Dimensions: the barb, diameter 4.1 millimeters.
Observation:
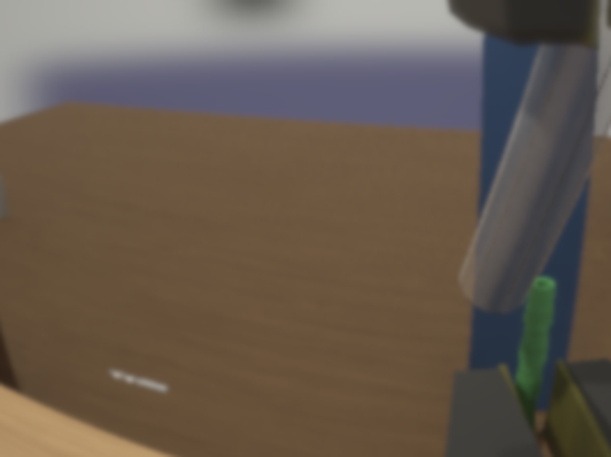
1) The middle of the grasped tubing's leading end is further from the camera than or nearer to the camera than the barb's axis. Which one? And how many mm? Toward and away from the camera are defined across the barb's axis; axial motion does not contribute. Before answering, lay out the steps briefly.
Leading end at [493, 285], barb at [543, 283]
Gap along the axis ≈ 2.0 mm
Pushed straight on, it lands at [492, 298]
Its miss has a component of 19.5 px nearer to the camera
Scale that way ≈ 3.64 px/mm
Offset = 19.5 / 3.64 = 5.4 mm
So: Nearer, 5.4 mm

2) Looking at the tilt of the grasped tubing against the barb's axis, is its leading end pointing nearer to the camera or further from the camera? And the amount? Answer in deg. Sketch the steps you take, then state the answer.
If it were straight, the grasped tubing would be seen about 61° from end-on
It's seen about 39° from end-on
Its back end leans 61 - 39 = 22° nearer to the camera, so its leading end points further from the camera
So: Further, 22°

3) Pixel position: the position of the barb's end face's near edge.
[543, 289]

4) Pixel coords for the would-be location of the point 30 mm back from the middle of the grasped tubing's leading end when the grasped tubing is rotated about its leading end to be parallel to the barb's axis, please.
[509, 51]
